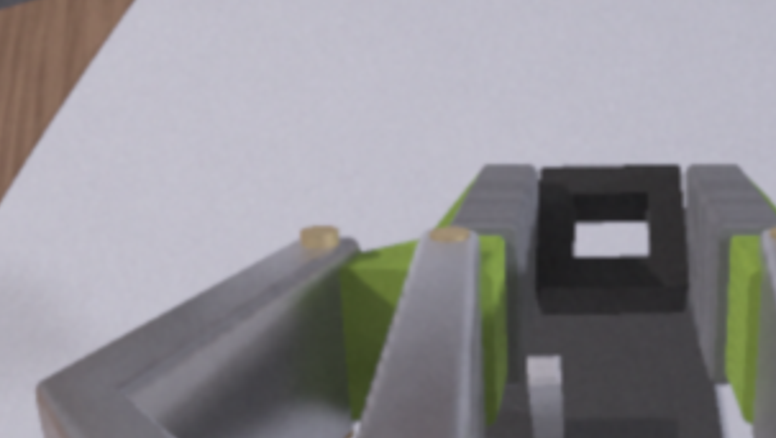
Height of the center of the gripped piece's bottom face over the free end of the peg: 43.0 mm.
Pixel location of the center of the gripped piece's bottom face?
(611, 253)
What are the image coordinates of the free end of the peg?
(543, 368)
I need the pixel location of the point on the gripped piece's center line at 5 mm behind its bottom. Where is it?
(611, 236)
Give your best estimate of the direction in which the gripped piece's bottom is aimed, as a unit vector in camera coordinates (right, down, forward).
[0.03, 0.64, 0.76]
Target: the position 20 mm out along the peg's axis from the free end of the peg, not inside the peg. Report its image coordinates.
(539, 314)
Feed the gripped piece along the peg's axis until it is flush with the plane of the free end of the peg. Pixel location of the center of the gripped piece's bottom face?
(608, 380)
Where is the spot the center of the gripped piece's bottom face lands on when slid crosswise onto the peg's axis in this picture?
(534, 239)
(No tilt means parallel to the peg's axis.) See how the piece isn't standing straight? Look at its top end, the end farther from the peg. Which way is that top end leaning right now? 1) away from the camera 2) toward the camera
2
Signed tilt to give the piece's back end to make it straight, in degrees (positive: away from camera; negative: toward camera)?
+4°
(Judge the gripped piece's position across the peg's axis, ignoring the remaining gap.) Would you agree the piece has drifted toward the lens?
Yes
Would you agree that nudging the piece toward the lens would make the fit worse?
Yes
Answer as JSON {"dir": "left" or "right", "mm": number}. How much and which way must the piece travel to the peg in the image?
{"dir": "left", "mm": 13}
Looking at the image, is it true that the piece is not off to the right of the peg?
No
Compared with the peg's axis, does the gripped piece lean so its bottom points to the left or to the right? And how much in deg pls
2 degrees right
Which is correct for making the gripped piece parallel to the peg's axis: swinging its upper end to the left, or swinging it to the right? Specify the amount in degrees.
2 degrees right
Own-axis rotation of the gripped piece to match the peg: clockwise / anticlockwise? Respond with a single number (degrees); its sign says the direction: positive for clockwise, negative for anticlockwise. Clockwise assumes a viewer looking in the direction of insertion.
-4
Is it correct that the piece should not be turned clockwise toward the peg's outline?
Yes
